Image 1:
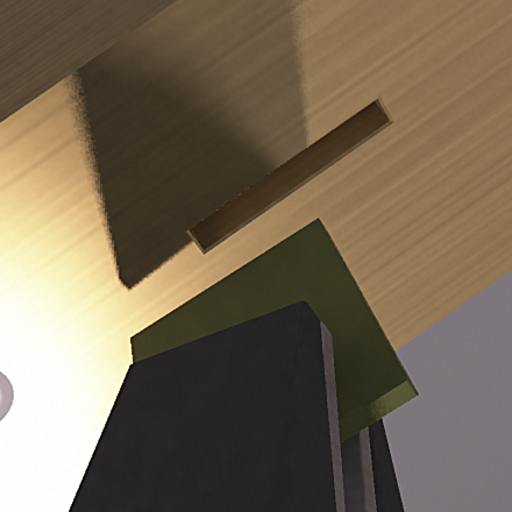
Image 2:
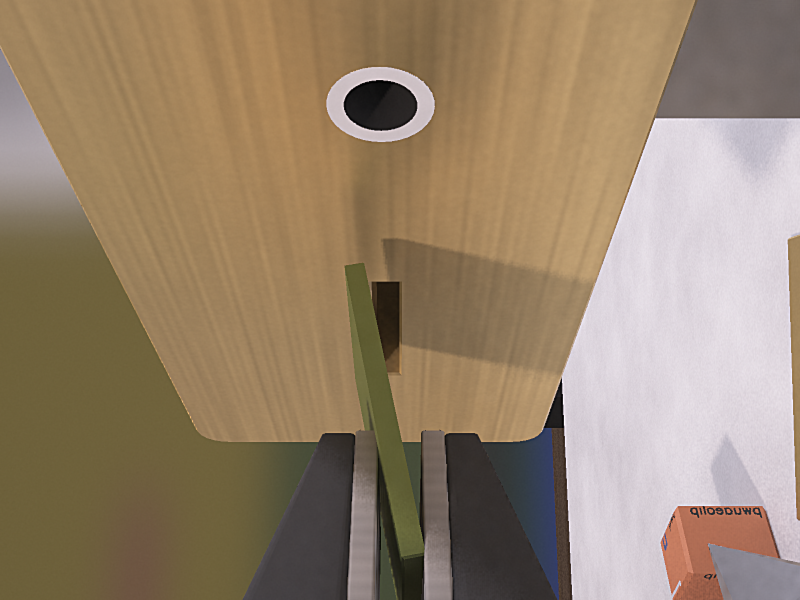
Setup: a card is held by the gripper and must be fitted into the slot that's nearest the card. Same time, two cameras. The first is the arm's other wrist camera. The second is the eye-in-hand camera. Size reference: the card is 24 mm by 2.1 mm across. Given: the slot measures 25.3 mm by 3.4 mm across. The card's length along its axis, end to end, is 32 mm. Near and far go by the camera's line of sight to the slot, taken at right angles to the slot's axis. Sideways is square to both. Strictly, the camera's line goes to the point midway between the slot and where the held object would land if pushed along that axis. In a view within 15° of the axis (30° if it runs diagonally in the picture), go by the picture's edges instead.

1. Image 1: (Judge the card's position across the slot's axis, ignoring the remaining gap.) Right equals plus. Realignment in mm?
12.2 mm

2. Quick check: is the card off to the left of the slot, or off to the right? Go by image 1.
It's off to the left.

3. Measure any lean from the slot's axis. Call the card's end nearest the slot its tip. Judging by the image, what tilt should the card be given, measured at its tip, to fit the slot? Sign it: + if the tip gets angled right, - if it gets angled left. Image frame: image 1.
-5°

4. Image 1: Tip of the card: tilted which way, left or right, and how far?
5° to the right

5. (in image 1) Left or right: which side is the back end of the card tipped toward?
Left

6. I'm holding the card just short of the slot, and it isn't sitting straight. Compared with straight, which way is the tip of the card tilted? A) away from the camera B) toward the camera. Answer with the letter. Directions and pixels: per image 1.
A

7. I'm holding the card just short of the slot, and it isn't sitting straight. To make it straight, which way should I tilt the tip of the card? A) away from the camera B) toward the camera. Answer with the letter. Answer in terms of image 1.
B

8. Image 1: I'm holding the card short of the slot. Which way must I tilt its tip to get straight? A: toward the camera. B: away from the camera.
A

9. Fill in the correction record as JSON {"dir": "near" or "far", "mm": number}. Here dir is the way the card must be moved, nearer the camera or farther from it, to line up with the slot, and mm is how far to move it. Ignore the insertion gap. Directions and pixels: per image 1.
{"dir": "near", "mm": 3.3}

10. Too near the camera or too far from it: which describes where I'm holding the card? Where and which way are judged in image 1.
Too far from it.

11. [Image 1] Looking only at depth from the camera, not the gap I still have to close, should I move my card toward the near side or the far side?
Toward the near side.
